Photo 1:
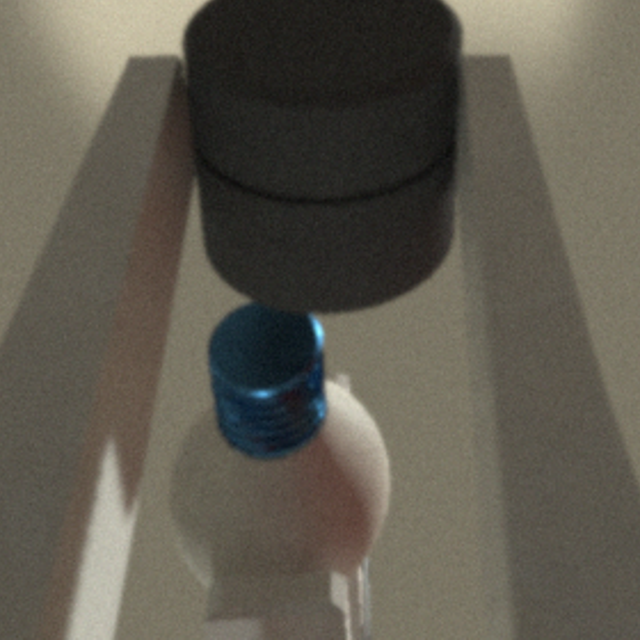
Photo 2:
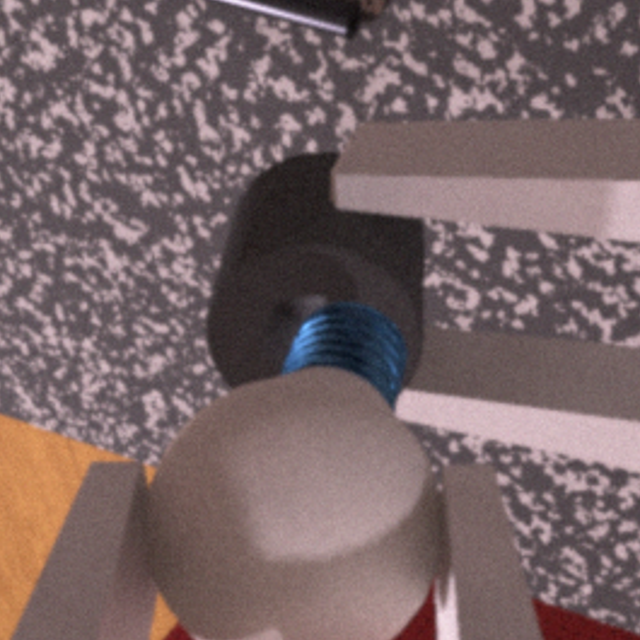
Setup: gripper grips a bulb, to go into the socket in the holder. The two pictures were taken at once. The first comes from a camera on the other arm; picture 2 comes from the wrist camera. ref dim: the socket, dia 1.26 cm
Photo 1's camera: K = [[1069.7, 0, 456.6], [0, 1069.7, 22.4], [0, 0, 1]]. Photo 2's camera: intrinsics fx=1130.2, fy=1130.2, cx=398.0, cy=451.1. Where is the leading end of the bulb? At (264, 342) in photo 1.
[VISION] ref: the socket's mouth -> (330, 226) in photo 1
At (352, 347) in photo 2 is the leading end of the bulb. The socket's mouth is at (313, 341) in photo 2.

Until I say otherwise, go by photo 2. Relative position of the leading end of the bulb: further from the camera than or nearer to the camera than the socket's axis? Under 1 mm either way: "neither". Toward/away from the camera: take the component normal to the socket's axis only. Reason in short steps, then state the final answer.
Photo 2: leading end at (352, 347), socket at (313, 341)
Photo 1: leading end at (264, 342), socket at (330, 226)
Let g be the gap along the axis, d the offset away from photo 2's camera, and s the offset to the right in photo 2
s ≈ 4.3 mm
In photo 2 it looks 0.0 mm out along the axis: 0.57 g + 0.82 d - 0.02 s = 0.0
In photo 1 it looks 11.2 mm out along the axis: 0.76 g - 0.04 d + 0.64 s = 11.2
Solving: g = 10.7 mm, d = -7.4 mm
So: nearer

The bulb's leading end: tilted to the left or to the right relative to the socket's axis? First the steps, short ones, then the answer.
Leading end at (352, 347)
30 mm back along its center line: (287, 549)
If it were straight, that would be at (333, 551)
The difference has a component of 45.1 px to the left
At about 11.93 px/mm, that's 45.1 / 11.93 = 3.8 mm
Its tail end leans asin(3.8 / 30) = 7° that way, so its leading end points to the right
So: right

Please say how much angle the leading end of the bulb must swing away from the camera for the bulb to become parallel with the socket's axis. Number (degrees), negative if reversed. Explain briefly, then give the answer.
If it were straight, the bulb would be seen about 35° from end-on
It's seen about 36° from end-on
Its tail end leans 36 - 35 = 1° further from the camera, so its leading end points nearer to the camera
So: 1

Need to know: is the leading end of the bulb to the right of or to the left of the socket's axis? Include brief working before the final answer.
Leading end at (352, 347), socket at (313, 341)
Gap along the axis ≈ 10.6 mm
Pushed straight in, it lands at (358, 293)
Its miss has a component of 38.2 px to the right
Scale that way ≈ 8.84 px/mm
Offset = 38.2 / 8.84 = 4.3 mm
So: right
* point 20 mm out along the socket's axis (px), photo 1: (335, 366)
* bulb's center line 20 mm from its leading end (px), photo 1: (276, 452)
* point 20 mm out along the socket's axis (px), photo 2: (297, 453)
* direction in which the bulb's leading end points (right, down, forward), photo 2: [0.15, -0.64, 0.76]
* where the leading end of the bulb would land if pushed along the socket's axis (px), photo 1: (258, 263)

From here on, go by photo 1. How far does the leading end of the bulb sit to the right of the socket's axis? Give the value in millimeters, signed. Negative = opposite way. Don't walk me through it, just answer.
-7.2
